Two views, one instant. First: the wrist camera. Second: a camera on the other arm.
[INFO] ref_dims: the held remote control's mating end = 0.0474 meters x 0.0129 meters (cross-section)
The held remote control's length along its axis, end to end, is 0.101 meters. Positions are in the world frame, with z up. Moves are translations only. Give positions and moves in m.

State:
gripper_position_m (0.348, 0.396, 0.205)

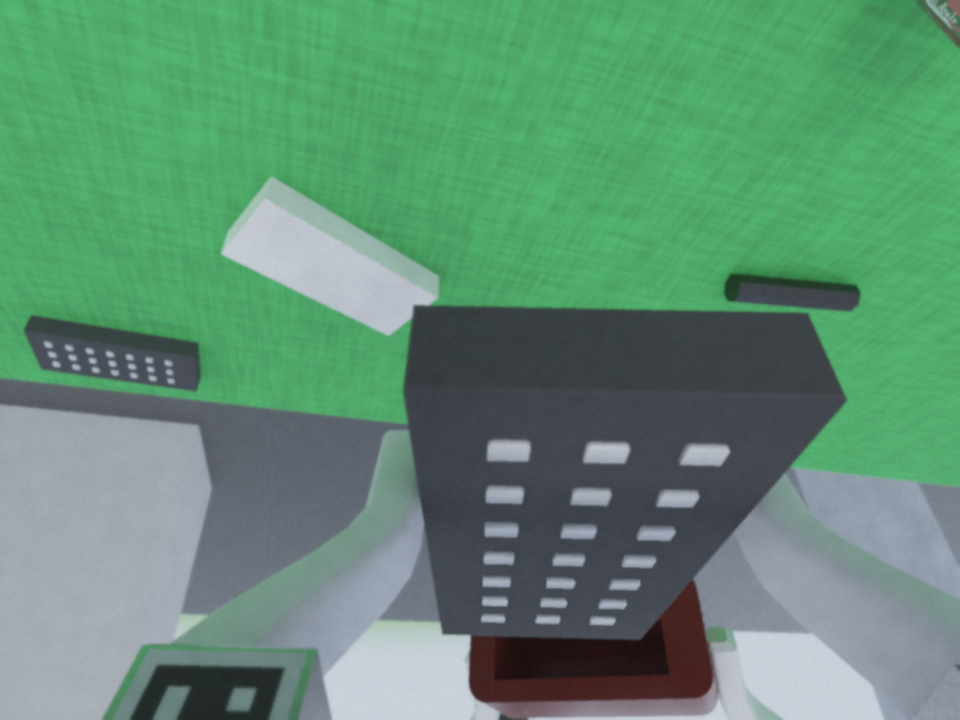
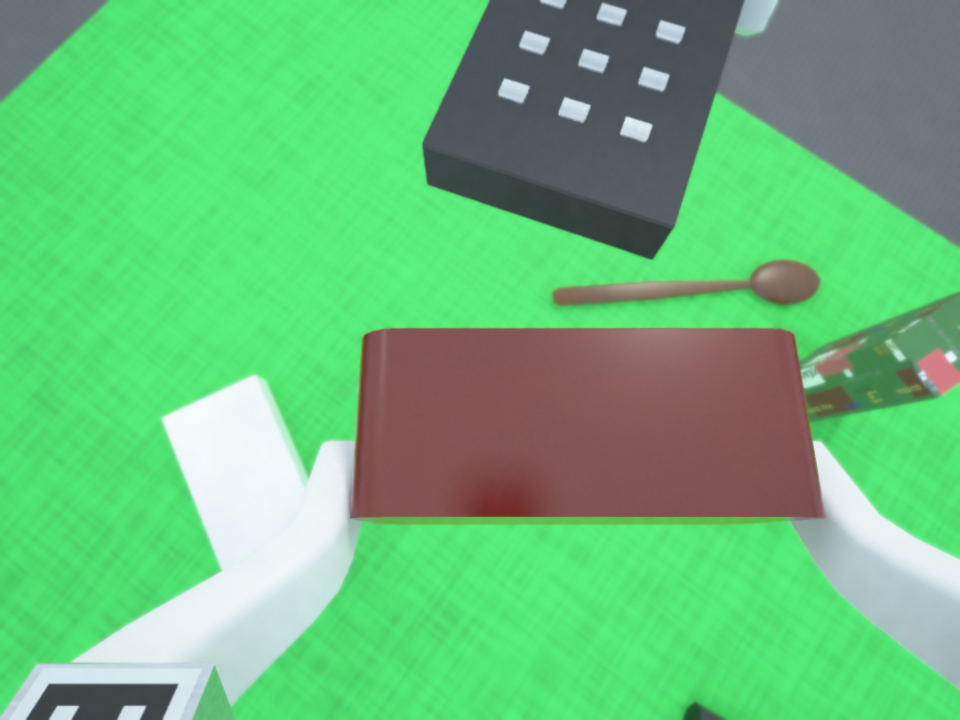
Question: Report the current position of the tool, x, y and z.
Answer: (0.348, 0.396, 0.205)
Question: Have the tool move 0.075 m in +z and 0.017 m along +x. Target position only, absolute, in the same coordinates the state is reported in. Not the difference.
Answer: (0.365, 0.396, 0.280)
